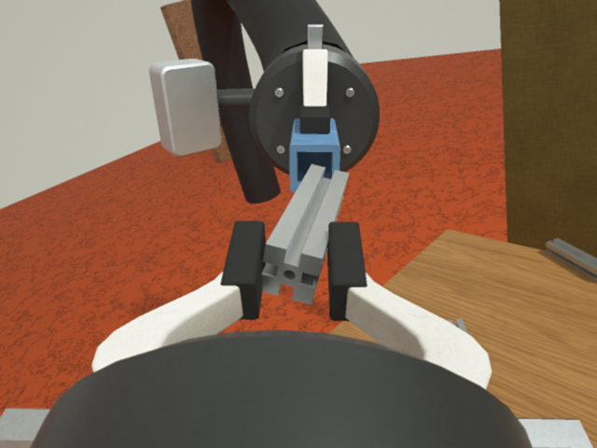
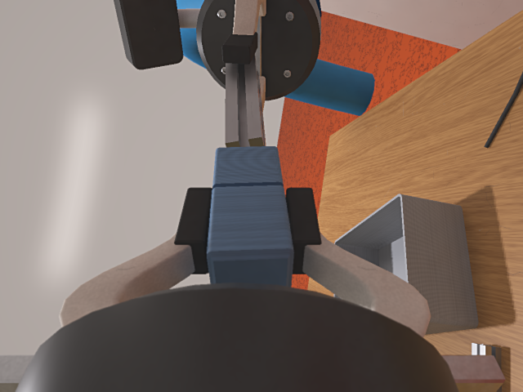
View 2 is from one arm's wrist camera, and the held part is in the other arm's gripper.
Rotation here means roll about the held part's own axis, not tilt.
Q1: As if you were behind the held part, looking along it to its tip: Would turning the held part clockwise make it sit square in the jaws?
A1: No
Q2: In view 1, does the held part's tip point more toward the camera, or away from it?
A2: Away
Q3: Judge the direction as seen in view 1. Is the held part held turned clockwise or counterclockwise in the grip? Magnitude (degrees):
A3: Clockwise, 10°
